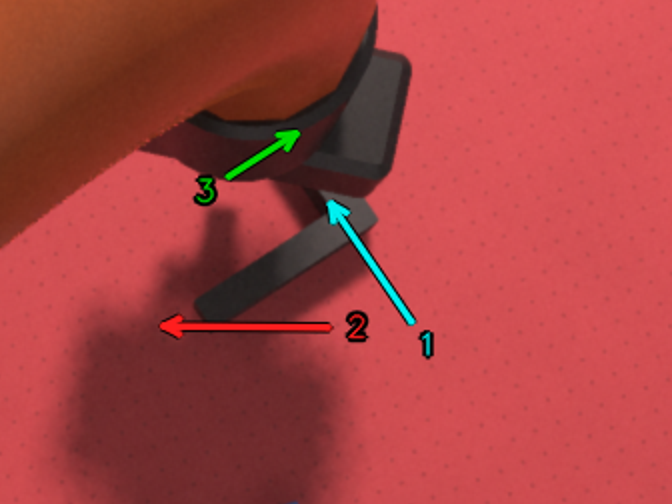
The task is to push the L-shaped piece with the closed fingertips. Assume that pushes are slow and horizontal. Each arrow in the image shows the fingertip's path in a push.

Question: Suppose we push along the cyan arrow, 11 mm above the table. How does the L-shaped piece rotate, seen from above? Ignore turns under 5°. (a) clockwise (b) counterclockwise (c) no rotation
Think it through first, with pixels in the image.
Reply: The push goes from [411, 321] to [331, 204].
In the image, it goes mostly up.
The center of mass is at [294, 227].
The push's line passes right of the center of mass.
Pushing up, right of the center of mass, turns it counterclockwise.
Answer: b
